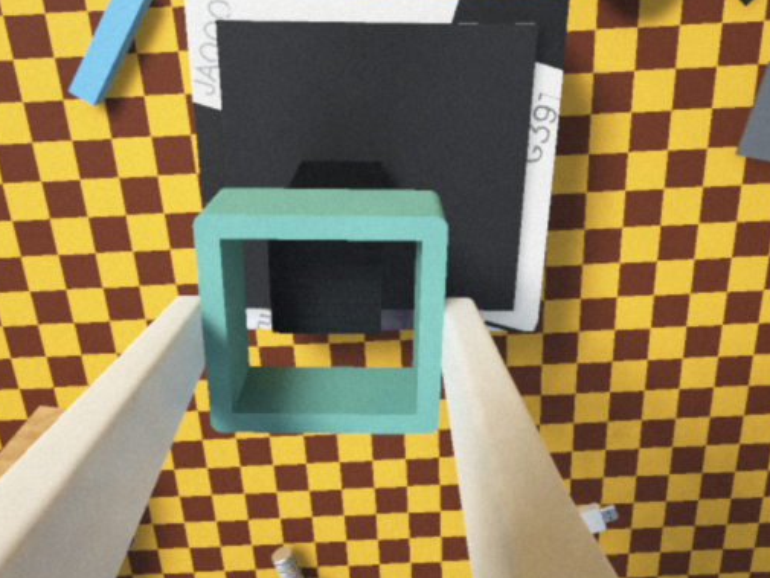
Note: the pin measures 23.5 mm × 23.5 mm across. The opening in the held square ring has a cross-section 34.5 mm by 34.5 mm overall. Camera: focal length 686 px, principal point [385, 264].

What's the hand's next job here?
It's lined up and straight, so slide it straight on.
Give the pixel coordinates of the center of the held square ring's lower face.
[330, 291]
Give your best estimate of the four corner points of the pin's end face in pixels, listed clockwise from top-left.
[266, 229], [382, 230], [381, 334], [271, 333]
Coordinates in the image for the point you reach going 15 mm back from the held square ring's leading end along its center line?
[324, 323]
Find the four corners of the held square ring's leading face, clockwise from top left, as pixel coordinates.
[216, 187], [440, 190], [431, 385], [231, 383]
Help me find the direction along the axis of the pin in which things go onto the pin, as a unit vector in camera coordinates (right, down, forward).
[-0.01, -0.35, 0.94]
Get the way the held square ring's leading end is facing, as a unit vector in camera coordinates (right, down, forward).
[0.00, -0.35, 0.94]
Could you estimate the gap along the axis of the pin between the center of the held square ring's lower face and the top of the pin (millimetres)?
4 mm
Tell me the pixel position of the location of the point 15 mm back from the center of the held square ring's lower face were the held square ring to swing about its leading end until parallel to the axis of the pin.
[324, 323]
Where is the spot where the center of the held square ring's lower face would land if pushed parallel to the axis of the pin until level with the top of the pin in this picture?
[331, 284]
